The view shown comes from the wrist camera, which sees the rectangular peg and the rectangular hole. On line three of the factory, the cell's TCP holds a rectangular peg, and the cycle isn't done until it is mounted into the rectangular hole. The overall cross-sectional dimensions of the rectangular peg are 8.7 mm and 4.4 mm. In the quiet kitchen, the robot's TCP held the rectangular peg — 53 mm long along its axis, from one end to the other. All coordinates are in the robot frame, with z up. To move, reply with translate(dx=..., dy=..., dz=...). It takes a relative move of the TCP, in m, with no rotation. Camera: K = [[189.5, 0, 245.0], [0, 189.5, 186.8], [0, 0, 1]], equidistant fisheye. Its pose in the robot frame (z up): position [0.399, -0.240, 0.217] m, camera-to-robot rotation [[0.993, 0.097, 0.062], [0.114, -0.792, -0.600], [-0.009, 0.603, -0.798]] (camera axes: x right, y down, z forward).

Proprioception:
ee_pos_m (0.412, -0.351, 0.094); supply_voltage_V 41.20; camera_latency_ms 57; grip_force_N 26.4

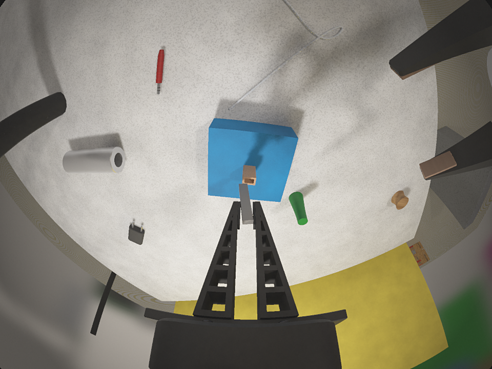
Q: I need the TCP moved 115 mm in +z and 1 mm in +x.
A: translate(dx=0.001, dy=0.000, dz=0.115)
